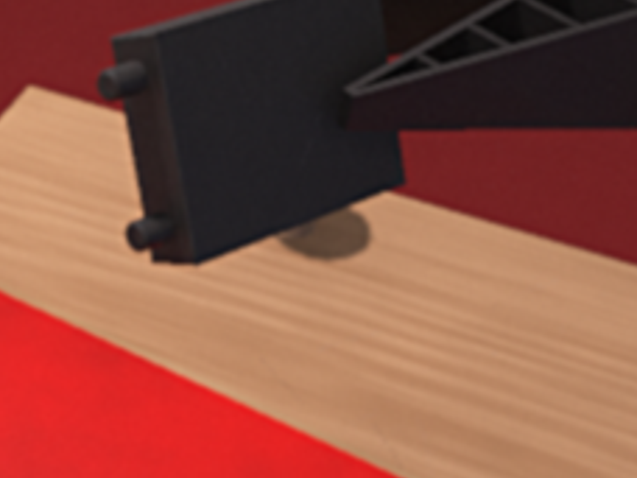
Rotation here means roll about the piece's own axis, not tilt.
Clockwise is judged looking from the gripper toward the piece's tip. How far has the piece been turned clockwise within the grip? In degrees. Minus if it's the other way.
+30
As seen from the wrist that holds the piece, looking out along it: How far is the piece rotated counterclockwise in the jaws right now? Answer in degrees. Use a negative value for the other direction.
-30
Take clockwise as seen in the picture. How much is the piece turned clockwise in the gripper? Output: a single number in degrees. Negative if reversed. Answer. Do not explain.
-30
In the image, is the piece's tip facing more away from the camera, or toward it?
toward
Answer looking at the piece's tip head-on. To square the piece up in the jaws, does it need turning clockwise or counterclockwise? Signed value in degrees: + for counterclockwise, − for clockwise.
-30
